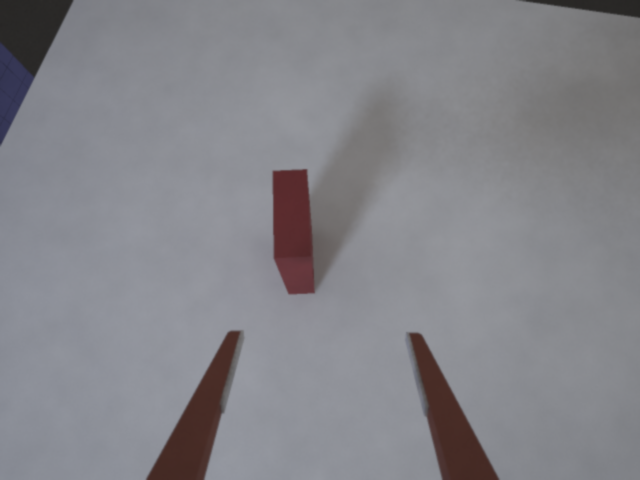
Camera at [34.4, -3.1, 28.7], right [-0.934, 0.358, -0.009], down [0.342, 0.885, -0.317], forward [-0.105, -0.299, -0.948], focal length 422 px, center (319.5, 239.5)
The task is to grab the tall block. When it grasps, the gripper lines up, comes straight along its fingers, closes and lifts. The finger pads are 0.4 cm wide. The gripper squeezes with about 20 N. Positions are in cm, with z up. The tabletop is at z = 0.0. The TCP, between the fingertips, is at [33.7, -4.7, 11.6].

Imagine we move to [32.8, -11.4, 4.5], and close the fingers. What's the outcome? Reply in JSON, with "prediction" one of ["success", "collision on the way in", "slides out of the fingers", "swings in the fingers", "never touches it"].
{"prediction": "success"}

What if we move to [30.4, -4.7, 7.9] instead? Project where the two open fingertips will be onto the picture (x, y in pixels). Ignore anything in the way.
[322, 317] and [453, 318]

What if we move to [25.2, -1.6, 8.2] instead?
[449, 339] and [585, 341]

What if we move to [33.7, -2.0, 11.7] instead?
[265, 402] and [436, 405]

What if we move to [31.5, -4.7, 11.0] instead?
[297, 316] and [450, 318]
